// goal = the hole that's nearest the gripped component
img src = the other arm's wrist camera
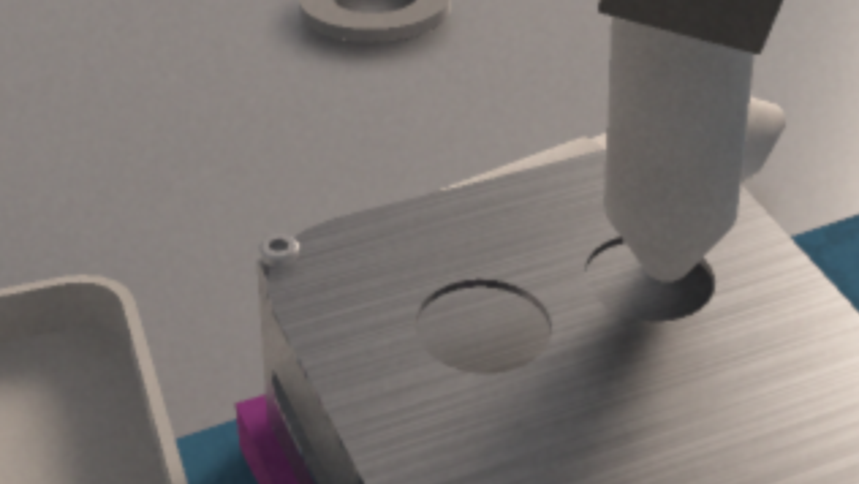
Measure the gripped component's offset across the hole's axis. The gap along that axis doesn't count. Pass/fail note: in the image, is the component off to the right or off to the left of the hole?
Off to the right

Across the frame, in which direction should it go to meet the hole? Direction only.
left

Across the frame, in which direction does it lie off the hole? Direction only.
right

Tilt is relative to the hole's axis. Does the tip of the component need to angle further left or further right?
Further left
